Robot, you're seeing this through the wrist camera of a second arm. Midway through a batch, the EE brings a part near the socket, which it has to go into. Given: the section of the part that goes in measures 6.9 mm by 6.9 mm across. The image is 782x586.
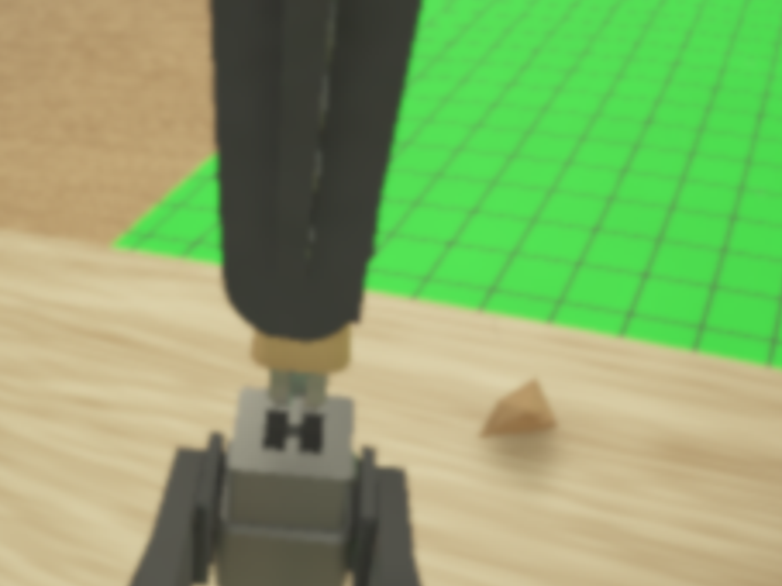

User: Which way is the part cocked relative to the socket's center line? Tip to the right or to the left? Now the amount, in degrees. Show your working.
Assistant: Tip at (297, 394)
10 mm back along its center line: (302, 329)
If it were straight, that would be at (303, 329)
The difference has a component of 0.6 px to the left
At about 8.7 px/mm, that's 0.6 / 8.7 = 0.1 mm
Its back end leans asin(0.1 / 10) = 1° that way, so its tip points to the right
So: Right, 1°
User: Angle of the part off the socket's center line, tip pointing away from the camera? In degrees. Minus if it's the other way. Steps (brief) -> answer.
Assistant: Tip at (297, 394)
10 mm back along its center line: (302, 329)
If it were straight, that would be at (303, 329)
The difference has a component of 0.1 px nearer to the camera
At about 5.35 px/mm, that's 0.1 / 5.35 = 0.0 mm
Its back end leans asin(0.0 / 10) = 0° that way
So: 0
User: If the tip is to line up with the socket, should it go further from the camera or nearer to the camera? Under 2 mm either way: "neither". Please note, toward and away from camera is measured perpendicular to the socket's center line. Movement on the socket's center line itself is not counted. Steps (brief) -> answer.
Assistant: Tip at (297, 394), socket at (293, 431)
Gap along the axis ≈ 6.1 mm
Pushed straight in, it lands at (293, 431)
Its miss has a component of 0.0 px further from the camera
Scale that way ≈ 5.51 px/mm
Offset = 0.0 / 5.51 = 0.0 mm
So: neither
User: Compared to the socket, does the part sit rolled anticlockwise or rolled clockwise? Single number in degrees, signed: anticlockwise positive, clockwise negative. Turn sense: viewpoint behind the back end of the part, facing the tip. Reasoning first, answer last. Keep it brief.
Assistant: Across its tip, its midline runs from (277, 392) to (317, 396)
Matched to the socket, that would run from (277, 392) to (317, 396)
So it's rolled about 0°
So: 0
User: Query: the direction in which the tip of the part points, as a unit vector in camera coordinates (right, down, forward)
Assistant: [-0.09, 0.75, 0.65]
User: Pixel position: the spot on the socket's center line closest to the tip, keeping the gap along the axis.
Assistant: (297, 394)
